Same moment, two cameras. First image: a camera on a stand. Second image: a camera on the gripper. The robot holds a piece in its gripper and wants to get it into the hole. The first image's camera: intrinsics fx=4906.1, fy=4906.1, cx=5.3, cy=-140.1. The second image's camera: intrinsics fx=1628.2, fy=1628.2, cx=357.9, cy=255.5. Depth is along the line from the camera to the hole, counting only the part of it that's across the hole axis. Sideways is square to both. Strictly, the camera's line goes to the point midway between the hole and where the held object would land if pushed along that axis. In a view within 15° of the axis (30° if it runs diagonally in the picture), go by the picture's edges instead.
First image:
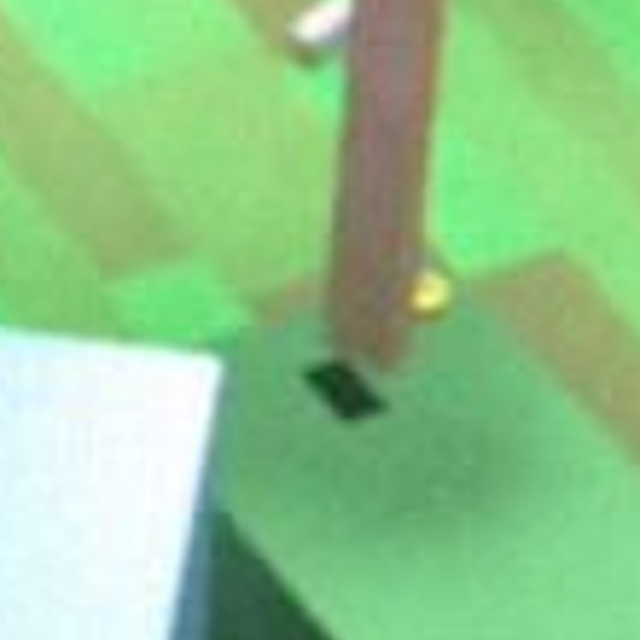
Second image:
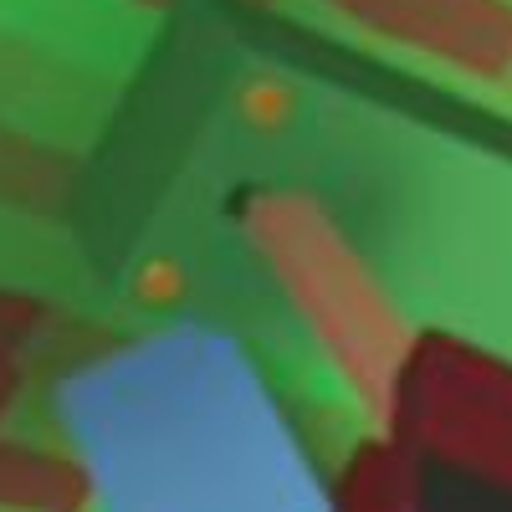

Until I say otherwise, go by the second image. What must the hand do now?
Swing the piece's back end 2° to the far side, pivoting on its tip. Turn it 23° clockwise, as seen from its back end. Move the piece 2.1 mm left and 1.0 mm to the far side. Then guide it straight in.
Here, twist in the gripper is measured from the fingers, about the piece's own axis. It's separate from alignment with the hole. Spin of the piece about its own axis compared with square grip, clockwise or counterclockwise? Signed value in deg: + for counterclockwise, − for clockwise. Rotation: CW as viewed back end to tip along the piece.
18
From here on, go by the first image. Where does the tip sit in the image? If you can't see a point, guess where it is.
(366, 353)
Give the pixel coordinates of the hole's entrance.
(343, 390)
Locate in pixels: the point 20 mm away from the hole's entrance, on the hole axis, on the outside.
(356, 244)
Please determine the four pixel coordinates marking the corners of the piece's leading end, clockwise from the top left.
(327, 347), (346, 329), (406, 358), (386, 376)
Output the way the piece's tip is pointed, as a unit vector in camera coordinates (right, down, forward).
[-0.03, 0.83, 0.56]
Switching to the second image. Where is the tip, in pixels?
(275, 208)
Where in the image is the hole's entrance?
(255, 205)
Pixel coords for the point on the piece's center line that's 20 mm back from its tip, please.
(326, 280)
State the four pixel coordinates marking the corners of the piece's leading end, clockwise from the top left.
(251, 197), (302, 195), (298, 218), (248, 220)
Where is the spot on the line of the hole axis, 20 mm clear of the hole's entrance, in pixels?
(305, 281)
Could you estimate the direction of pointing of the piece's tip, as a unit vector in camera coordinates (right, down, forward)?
[-0.37, -0.49, 0.79]
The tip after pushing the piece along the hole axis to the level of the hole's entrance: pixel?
(264, 192)
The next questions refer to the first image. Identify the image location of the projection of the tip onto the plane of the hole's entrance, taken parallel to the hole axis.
(363, 384)
